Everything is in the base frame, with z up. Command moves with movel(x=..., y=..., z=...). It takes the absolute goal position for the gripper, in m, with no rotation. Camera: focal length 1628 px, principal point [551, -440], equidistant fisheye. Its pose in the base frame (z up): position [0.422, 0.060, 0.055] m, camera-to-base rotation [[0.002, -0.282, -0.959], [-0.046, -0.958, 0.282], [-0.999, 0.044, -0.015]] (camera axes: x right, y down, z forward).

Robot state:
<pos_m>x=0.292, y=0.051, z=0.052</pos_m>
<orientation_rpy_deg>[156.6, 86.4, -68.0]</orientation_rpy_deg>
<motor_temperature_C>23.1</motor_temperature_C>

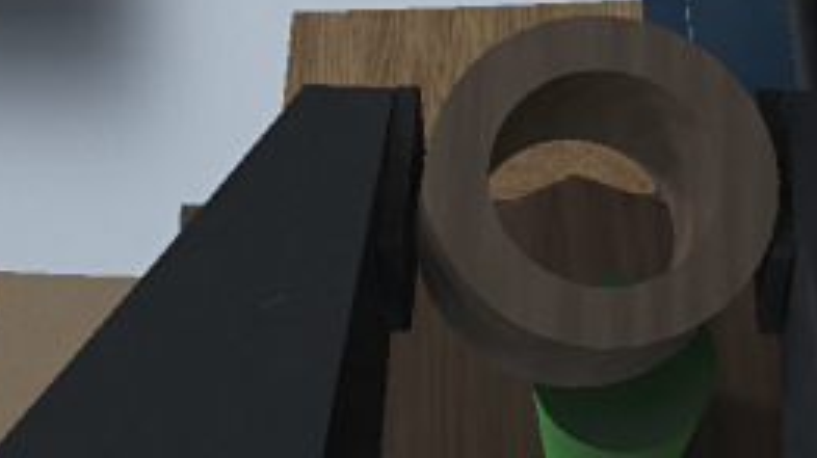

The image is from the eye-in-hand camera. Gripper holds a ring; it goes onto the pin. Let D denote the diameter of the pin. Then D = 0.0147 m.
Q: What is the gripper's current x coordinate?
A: 0.292
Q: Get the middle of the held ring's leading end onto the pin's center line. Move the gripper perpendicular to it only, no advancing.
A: movel(x=0.296, y=0.042, z=0.048)
